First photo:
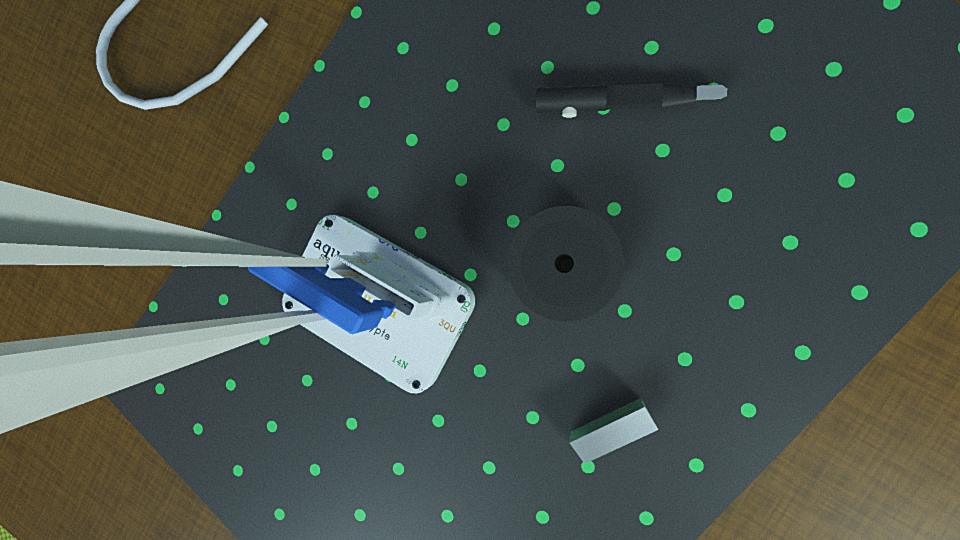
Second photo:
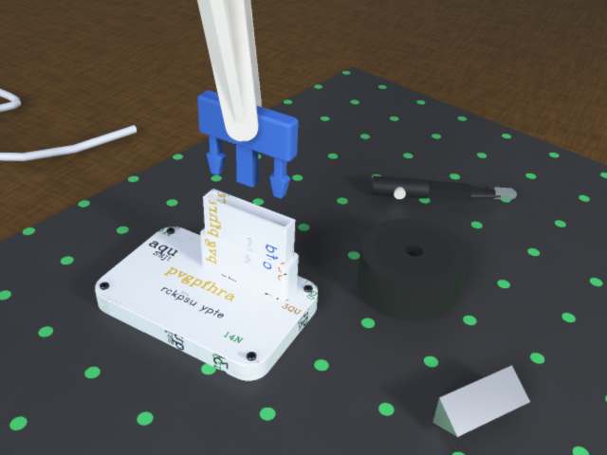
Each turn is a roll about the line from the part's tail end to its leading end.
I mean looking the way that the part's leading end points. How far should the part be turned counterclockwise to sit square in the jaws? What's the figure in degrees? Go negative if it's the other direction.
28.3
